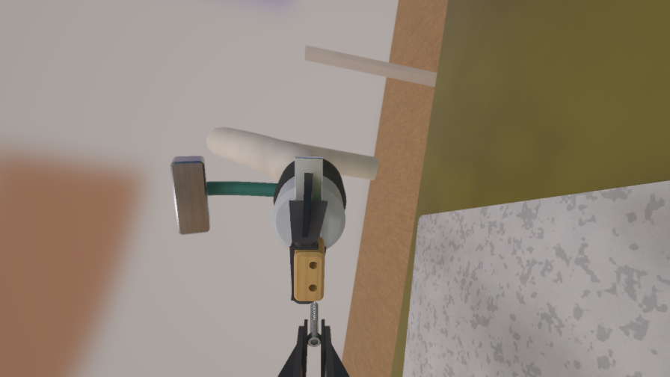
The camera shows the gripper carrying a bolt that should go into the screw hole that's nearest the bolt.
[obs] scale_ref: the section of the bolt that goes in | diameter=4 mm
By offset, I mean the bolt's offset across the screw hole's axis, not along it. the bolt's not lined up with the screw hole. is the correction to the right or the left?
to the left

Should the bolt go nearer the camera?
Yes

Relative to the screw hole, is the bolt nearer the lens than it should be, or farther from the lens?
Farther
